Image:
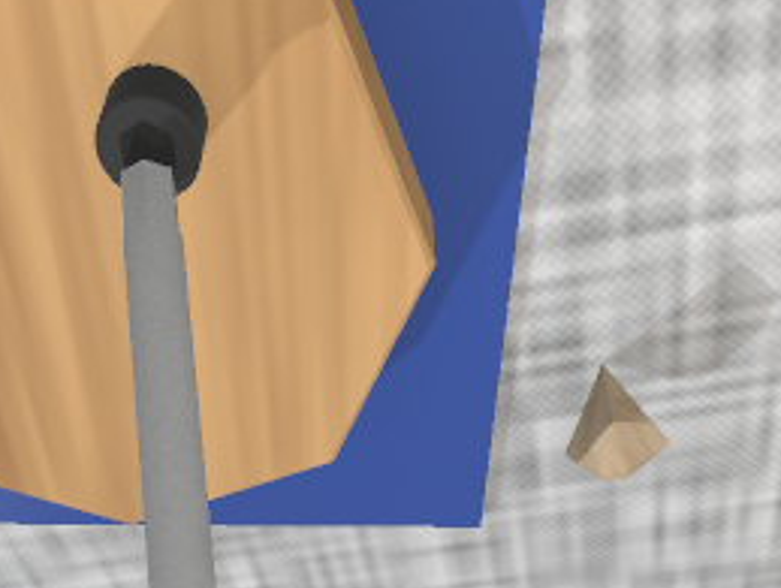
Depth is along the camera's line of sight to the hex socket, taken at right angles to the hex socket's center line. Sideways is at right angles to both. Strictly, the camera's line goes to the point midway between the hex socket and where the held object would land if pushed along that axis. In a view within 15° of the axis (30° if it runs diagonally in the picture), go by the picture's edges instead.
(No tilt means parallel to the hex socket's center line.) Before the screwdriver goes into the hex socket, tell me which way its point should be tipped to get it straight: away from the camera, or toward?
Away

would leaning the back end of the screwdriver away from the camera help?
no

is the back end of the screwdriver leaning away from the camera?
yes

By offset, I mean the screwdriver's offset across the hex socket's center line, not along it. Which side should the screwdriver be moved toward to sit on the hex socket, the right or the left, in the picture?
left

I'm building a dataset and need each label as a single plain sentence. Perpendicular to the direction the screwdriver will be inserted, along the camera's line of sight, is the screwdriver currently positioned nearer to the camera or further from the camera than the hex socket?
It is positioned further from the camera.

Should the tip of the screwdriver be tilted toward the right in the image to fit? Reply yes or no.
yes

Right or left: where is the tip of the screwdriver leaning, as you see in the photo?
left
